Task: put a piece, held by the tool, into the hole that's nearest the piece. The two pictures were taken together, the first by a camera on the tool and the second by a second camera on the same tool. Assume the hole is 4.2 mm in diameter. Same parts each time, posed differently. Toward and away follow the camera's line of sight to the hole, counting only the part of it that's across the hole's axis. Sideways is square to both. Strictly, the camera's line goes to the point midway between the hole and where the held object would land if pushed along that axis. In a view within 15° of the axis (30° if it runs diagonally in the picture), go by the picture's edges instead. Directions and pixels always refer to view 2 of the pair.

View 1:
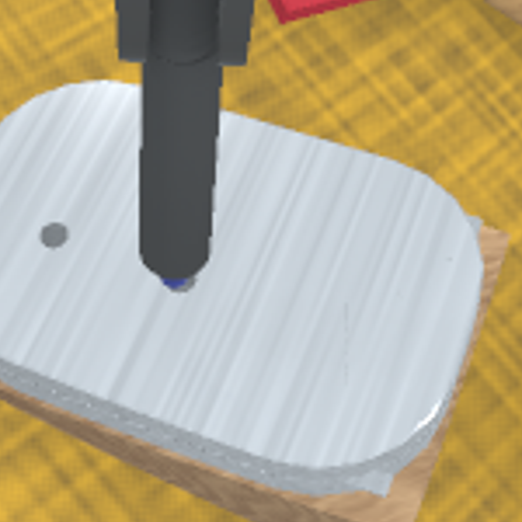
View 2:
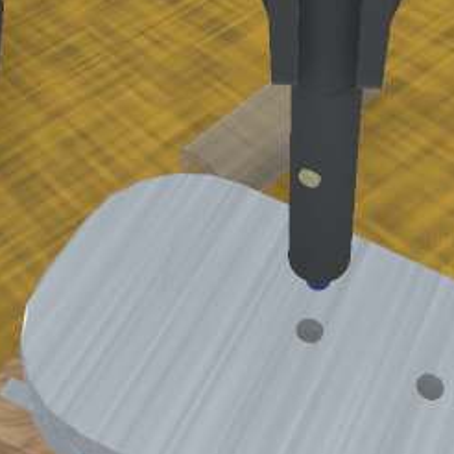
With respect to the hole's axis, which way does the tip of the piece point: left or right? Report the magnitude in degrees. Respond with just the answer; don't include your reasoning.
Right, 6°
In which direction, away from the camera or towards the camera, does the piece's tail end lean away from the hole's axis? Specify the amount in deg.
Towards, 5°
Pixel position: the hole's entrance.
[309, 330]

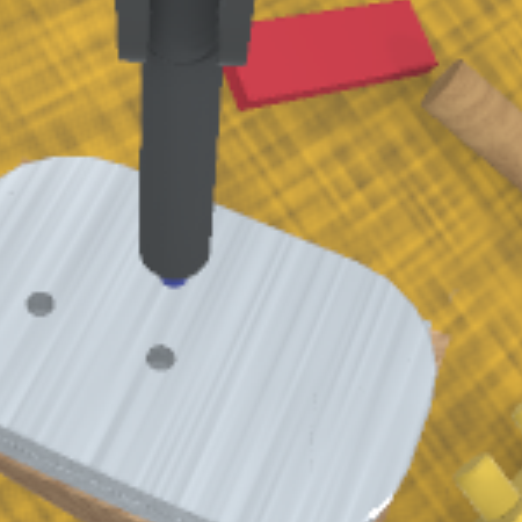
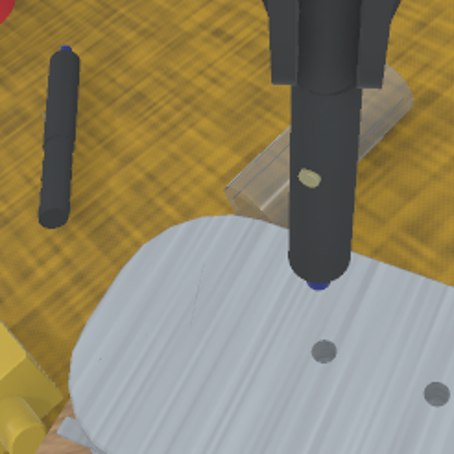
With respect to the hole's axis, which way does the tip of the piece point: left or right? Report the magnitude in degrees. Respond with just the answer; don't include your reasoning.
Left, 3°
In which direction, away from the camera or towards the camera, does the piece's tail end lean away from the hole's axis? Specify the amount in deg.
Towards, 2°
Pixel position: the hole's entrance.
[324, 351]

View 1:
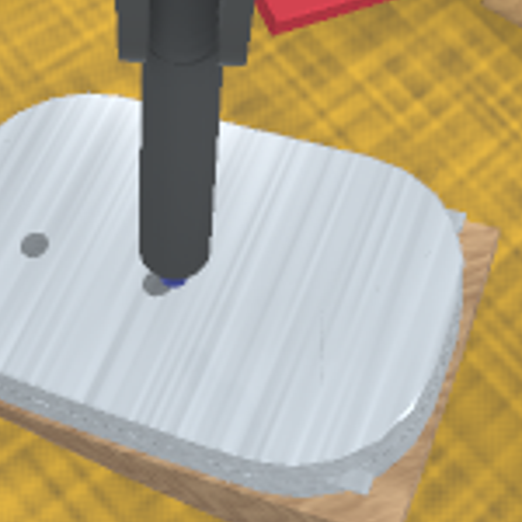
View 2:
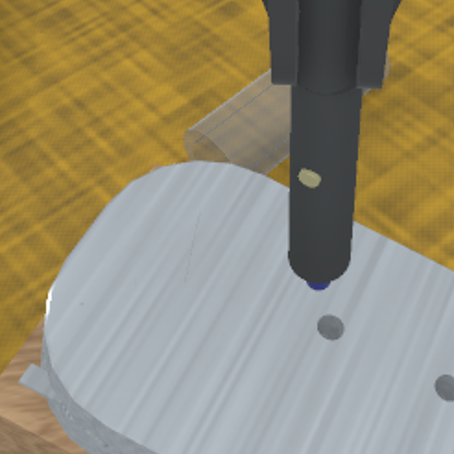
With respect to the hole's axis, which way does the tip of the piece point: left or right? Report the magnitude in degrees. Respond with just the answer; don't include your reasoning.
Right, 11°
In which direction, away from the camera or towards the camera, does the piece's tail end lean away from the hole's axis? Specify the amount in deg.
Towards, 5°
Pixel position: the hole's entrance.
[330, 327]

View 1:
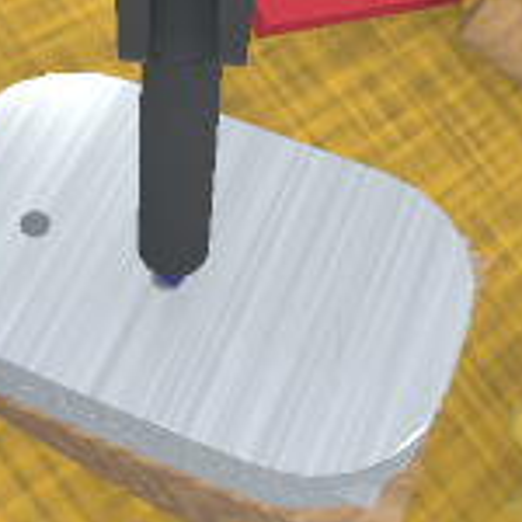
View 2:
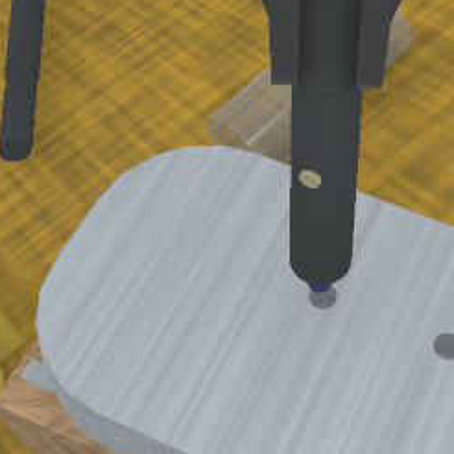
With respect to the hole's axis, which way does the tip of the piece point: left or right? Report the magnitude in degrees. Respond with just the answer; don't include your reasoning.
0°
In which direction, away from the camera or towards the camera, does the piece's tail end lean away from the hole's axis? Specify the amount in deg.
0°
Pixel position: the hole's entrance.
[323, 296]

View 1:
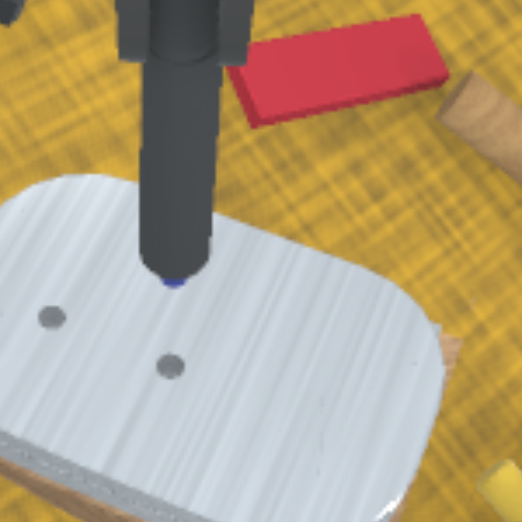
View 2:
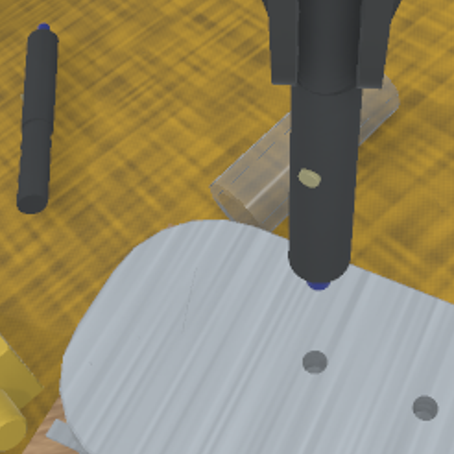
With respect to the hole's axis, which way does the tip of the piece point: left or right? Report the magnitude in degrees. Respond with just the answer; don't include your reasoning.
0°
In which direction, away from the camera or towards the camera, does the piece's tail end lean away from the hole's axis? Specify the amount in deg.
0°
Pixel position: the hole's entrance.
[314, 362]

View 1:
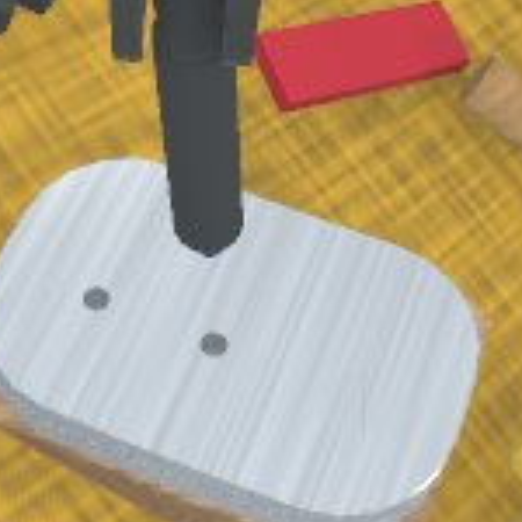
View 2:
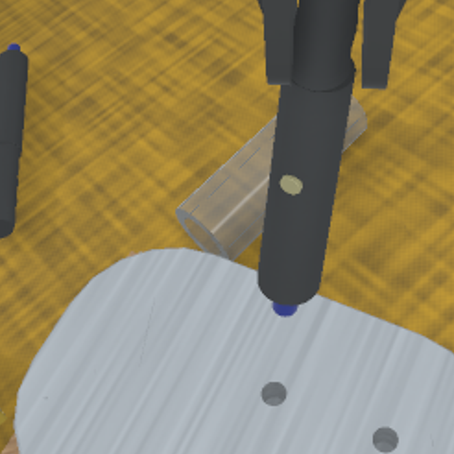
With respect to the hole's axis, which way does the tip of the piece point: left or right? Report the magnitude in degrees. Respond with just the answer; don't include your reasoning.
Left, 5°
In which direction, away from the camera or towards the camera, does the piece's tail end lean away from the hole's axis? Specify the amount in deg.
Away, 5°
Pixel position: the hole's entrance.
[274, 393]
